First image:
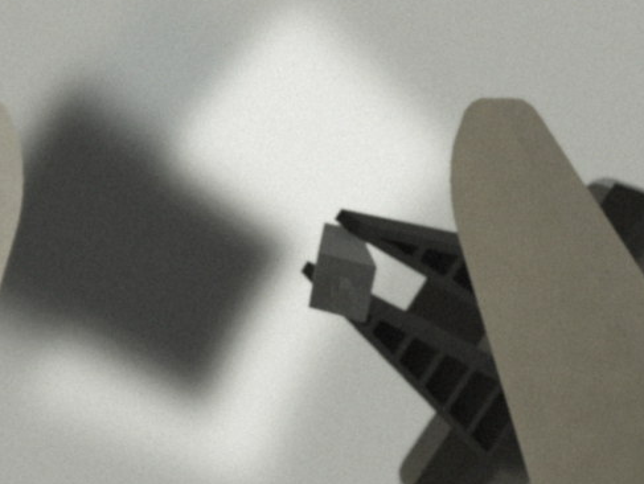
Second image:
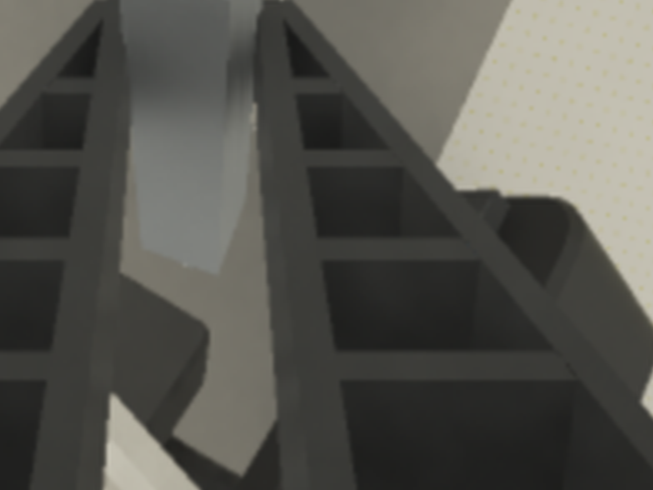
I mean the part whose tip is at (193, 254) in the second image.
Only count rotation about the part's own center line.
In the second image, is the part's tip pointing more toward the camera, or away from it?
Away
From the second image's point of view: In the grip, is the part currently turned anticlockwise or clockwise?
Clockwise
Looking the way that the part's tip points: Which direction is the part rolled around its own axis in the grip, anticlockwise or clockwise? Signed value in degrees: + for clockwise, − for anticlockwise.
20
